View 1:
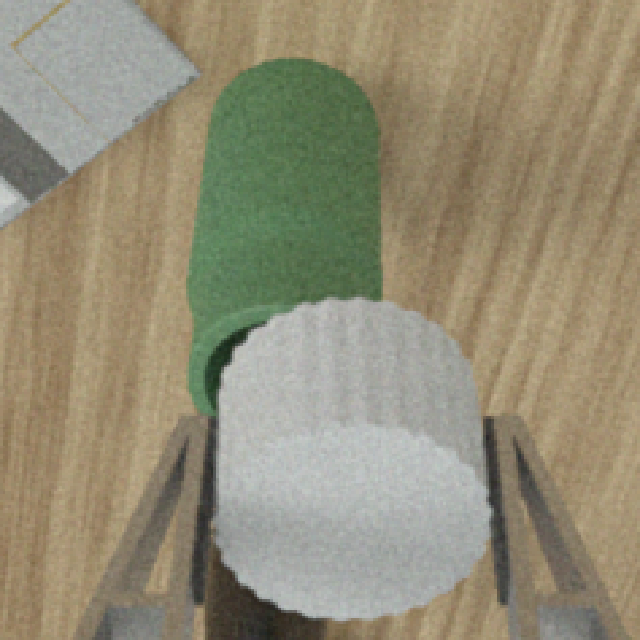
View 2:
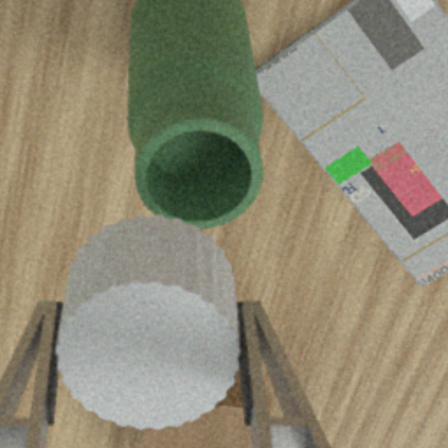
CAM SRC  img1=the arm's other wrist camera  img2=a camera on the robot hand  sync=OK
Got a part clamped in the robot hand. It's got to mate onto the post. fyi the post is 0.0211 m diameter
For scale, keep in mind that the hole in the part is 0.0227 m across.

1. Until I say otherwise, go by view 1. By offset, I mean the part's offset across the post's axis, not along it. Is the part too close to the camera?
Yes.
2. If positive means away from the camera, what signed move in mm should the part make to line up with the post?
+10 mm
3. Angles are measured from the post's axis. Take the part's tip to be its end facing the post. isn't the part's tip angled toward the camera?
yes
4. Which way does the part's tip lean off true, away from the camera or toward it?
Toward
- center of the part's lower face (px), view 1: (347, 399)
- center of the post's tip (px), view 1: (279, 383)
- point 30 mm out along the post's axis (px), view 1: (269, 564)
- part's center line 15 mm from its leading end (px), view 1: (352, 502)
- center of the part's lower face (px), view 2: (151, 287)
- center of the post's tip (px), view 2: (199, 177)
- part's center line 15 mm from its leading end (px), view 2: (148, 345)
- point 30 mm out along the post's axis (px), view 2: (206, 289)
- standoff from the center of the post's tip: 1.6 cm
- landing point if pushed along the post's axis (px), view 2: (151, 229)
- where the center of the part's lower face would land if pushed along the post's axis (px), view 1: (348, 309)
